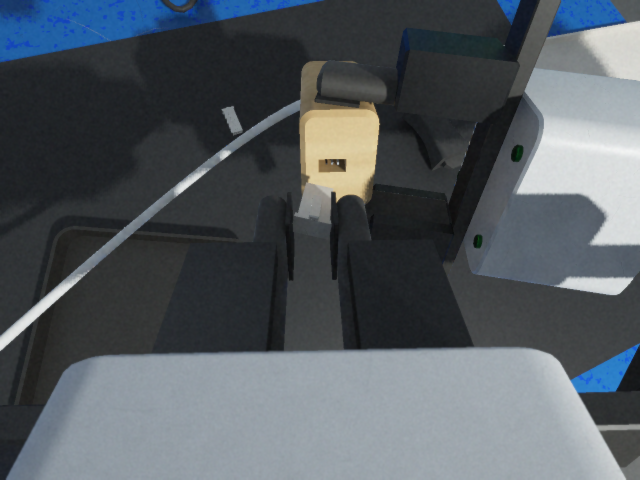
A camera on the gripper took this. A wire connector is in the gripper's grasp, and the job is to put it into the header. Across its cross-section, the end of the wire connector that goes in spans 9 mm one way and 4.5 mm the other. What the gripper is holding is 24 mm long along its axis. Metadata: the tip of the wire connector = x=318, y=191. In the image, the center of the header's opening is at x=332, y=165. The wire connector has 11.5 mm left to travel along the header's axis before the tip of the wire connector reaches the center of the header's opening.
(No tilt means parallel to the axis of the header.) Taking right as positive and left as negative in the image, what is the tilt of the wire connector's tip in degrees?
5°

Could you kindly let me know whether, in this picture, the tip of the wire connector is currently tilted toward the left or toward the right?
The tip is tilted toward the right.

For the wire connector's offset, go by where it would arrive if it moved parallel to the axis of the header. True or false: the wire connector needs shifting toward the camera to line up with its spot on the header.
True

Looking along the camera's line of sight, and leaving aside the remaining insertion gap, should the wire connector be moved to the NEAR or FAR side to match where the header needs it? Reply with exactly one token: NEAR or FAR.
NEAR

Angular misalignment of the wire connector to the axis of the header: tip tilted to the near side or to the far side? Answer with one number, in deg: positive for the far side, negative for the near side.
9

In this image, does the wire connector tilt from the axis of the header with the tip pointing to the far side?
yes

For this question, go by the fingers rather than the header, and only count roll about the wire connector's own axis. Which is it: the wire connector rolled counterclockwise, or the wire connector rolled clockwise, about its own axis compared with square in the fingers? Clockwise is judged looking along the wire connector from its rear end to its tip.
clockwise

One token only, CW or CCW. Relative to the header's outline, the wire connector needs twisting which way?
CCW

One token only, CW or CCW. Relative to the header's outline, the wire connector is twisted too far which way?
CW

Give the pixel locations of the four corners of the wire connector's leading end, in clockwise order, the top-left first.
x=306, y=181, x=333, y=188, x=330, y=200, x=303, y=194

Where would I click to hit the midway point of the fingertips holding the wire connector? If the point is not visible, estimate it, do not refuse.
x=311, y=220

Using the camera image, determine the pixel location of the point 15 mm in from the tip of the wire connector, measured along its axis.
x=314, y=212

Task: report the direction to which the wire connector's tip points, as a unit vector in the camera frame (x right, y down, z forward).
[0.08, -0.51, 0.85]

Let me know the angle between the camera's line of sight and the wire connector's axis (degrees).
25

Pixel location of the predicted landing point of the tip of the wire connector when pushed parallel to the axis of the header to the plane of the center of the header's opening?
x=317, y=173

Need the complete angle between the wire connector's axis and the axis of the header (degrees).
10
